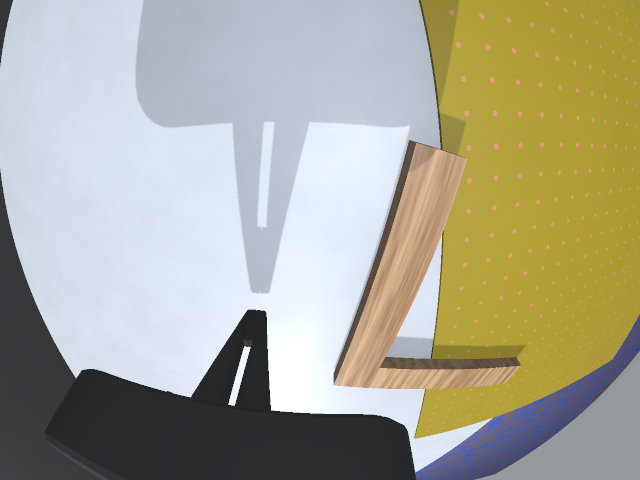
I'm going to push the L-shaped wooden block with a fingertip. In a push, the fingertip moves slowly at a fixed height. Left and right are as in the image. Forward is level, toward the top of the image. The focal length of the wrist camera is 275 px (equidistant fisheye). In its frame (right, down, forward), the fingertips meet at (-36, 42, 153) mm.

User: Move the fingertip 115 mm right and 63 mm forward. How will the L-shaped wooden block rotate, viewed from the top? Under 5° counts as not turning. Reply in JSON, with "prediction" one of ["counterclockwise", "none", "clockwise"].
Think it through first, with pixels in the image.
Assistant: The push goes from (257, 312) to (476, 214).
In the image, it goes mostly right.
The center of mass is at (424, 340).
The push's line passes above the center of mass.
Pushing right, above the center of mass, turns it clockwise.
Answer: {"prediction": "clockwise"}

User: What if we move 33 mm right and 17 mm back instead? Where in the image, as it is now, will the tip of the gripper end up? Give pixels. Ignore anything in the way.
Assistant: (314, 335)

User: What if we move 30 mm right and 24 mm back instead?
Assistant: (310, 342)

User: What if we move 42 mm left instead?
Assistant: (192, 308)
